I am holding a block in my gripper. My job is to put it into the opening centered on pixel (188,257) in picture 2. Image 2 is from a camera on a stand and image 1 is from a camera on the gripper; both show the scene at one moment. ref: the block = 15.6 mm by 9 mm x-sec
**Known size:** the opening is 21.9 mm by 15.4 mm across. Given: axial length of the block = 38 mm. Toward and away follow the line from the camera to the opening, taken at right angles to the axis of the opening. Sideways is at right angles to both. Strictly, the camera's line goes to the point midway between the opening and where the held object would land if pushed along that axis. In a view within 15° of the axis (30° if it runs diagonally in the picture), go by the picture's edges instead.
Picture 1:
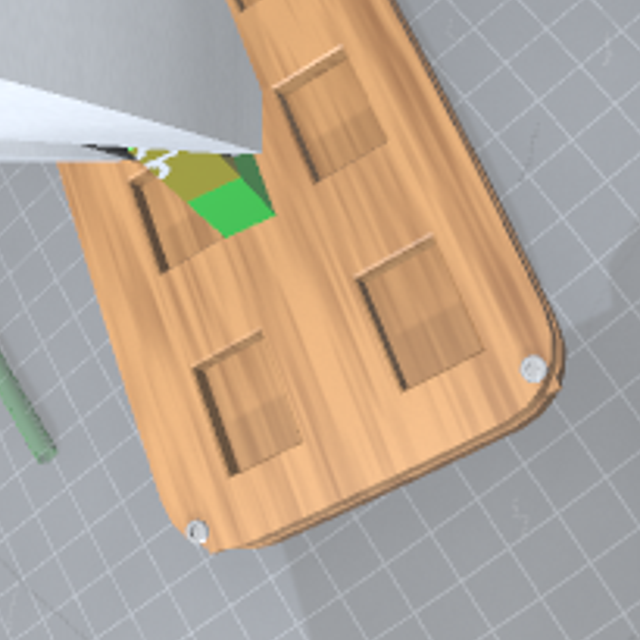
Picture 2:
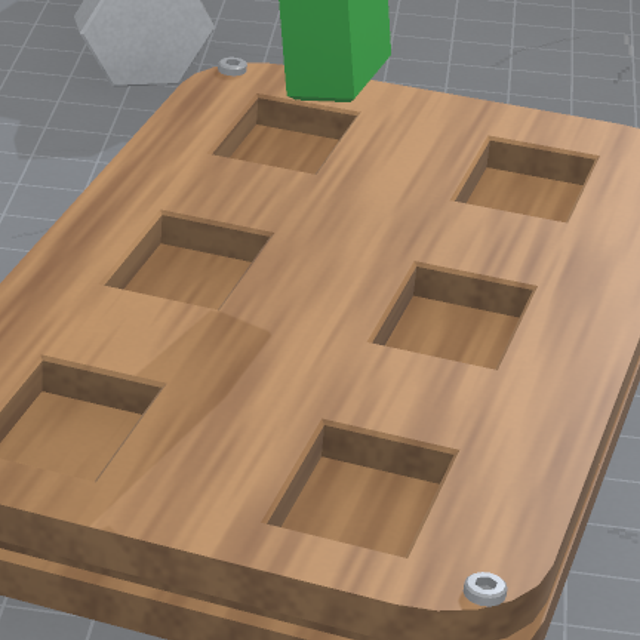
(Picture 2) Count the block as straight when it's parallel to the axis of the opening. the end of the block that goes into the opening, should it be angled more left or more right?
left
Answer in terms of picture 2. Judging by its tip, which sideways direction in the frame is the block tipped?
Right
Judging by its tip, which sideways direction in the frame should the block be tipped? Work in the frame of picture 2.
Left
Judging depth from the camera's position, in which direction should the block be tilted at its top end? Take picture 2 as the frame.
Toward the camera's position
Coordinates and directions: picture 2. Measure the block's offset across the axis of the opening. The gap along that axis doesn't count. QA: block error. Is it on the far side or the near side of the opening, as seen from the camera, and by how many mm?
Far side, 11 mm
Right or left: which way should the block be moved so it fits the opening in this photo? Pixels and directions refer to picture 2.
left
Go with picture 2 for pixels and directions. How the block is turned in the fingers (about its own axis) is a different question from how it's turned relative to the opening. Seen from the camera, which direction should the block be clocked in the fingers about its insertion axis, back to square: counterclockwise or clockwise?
clockwise
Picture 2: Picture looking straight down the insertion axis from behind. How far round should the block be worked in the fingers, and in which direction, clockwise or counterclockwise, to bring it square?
24° clockwise
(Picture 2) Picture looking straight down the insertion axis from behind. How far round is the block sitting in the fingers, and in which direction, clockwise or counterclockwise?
24° counterclockwise
